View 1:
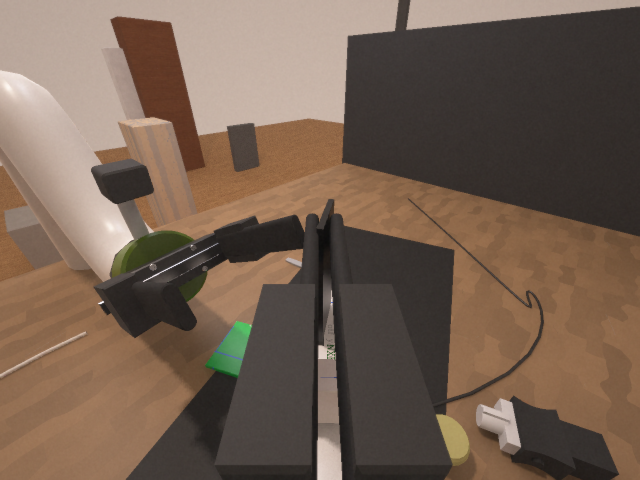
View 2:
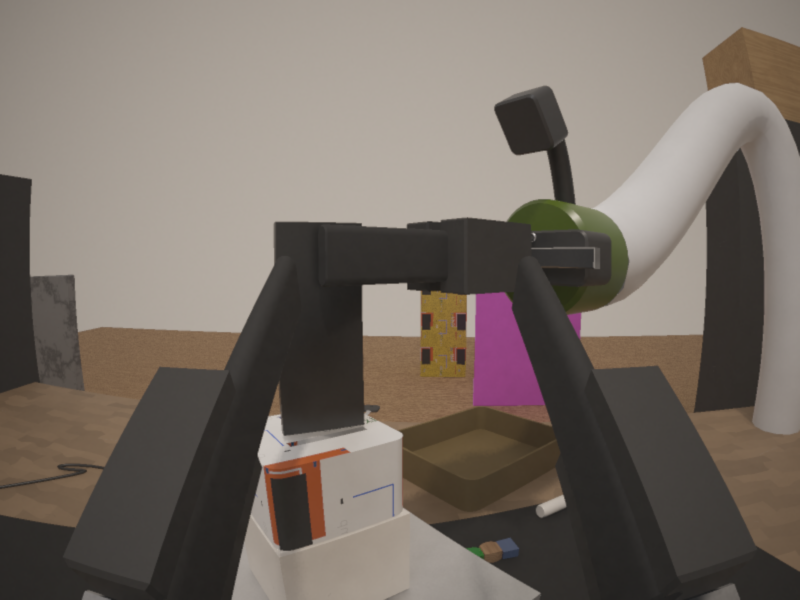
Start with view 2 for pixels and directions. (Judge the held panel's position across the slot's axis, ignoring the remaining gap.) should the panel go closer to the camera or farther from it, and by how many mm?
closer to the camera, 2.1 mm
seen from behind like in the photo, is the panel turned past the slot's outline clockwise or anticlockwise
clockwise
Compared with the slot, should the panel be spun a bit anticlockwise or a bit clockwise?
anticlockwise
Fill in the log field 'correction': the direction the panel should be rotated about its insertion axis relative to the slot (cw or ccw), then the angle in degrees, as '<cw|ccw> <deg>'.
ccw 10
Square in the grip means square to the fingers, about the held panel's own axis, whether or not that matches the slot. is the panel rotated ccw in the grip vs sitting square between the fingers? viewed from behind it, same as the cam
no
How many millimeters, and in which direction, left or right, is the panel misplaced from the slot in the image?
1.6 mm, left
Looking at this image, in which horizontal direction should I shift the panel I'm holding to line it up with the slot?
To the right.
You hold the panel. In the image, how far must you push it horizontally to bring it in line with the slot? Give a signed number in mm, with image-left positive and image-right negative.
-1.6 mm
